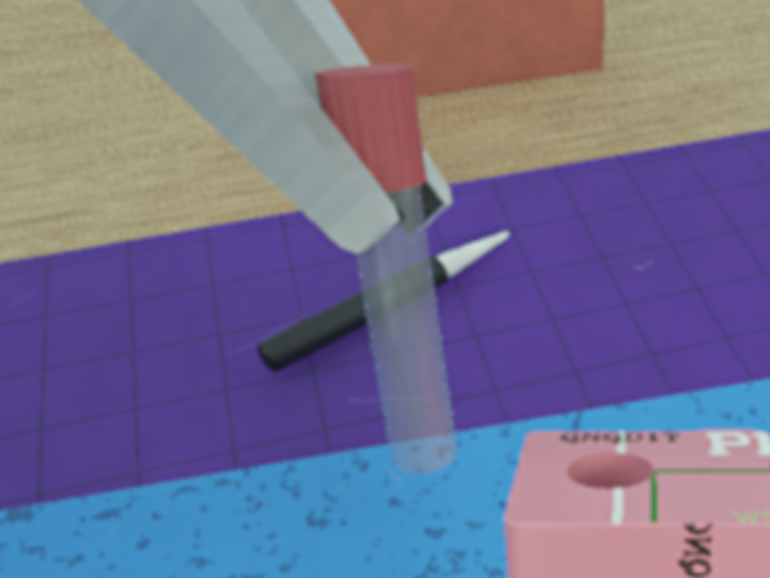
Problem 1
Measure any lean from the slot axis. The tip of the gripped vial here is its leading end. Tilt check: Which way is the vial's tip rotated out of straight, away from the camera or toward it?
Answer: The tip is rotated 2.5° away from the camera.
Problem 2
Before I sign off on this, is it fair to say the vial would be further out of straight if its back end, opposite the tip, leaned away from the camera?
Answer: No
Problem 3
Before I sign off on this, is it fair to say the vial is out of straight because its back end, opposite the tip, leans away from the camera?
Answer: No
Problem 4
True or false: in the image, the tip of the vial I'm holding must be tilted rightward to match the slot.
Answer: False
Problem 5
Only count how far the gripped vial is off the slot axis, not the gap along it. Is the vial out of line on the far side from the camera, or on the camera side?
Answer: On the far side from the camera, 5.3 mm.
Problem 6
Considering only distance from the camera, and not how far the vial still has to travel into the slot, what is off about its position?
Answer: It is too far from the camera
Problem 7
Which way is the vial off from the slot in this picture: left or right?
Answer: left
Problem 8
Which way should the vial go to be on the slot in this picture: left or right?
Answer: right
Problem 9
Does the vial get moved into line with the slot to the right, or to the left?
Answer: right
